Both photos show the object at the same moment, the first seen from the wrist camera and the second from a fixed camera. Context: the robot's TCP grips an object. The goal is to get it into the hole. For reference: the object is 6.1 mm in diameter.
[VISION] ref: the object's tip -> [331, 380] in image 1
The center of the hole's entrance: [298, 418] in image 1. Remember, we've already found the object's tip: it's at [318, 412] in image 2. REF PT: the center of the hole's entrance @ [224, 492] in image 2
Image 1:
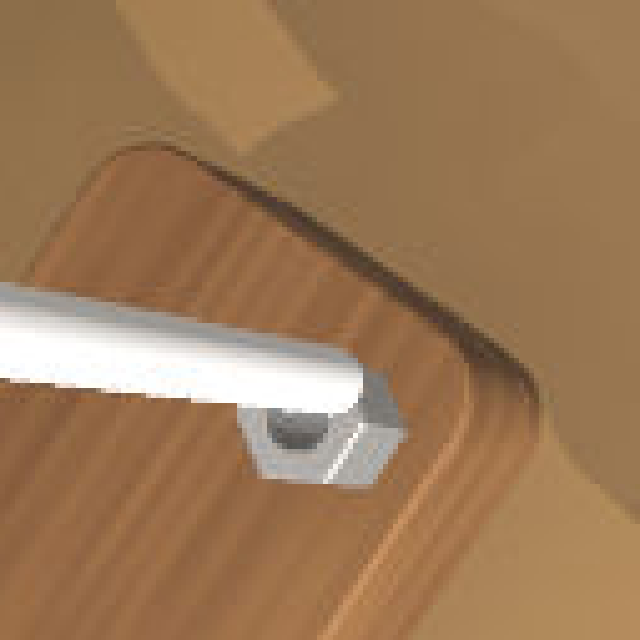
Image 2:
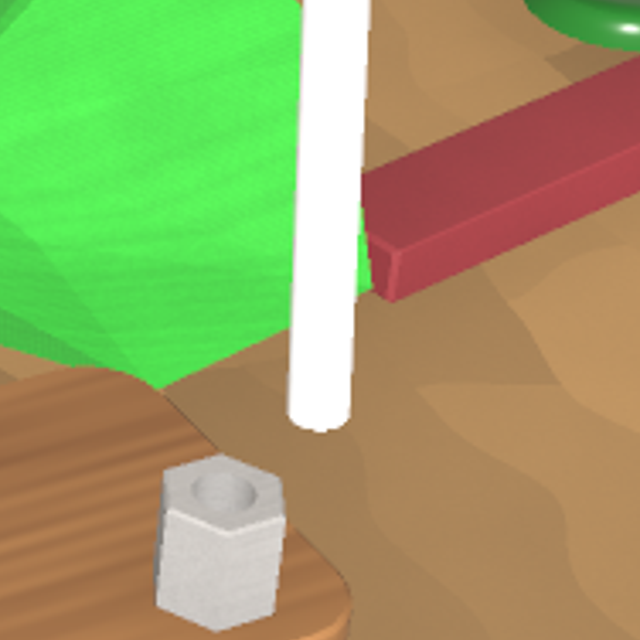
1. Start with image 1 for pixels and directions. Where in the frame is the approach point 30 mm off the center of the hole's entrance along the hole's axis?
[167, 393]

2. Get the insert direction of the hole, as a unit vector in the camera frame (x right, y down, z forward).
[0.29, 0.14, 0.95]

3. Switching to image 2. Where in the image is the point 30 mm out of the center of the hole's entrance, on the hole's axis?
[253, 256]

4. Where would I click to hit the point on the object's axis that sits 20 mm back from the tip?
[325, 249]

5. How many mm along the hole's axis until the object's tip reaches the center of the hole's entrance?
12.0 mm

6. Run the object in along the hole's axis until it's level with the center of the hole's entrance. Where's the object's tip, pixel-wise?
[305, 504]

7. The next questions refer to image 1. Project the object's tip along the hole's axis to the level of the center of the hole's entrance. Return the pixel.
[374, 391]

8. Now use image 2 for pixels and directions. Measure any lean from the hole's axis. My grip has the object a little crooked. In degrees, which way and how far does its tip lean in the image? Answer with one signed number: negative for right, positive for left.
-4°

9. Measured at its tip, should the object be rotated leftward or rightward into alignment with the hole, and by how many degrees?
Leftward, 4°

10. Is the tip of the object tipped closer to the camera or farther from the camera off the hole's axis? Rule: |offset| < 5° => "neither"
neither
